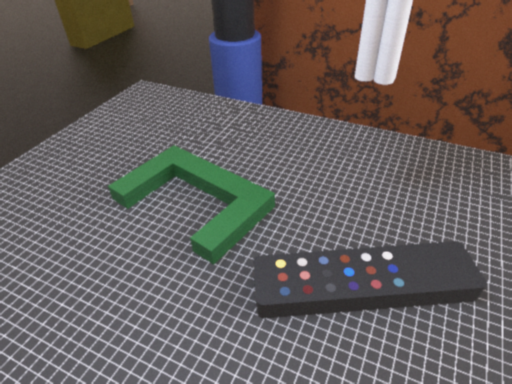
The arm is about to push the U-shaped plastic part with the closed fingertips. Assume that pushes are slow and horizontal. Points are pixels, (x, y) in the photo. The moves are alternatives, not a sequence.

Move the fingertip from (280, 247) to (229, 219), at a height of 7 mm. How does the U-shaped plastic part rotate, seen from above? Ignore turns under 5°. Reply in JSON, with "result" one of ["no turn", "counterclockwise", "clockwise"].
{"result": "no turn"}

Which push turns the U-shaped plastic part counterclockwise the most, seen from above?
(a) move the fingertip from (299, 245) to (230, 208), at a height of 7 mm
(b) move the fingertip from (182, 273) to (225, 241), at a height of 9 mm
(b)

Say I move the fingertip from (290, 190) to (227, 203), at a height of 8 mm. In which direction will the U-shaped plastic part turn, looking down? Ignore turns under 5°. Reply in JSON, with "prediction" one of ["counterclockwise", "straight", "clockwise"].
{"prediction": "clockwise"}

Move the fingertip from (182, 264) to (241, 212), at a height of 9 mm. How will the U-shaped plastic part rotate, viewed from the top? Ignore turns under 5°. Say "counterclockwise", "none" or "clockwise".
counterclockwise
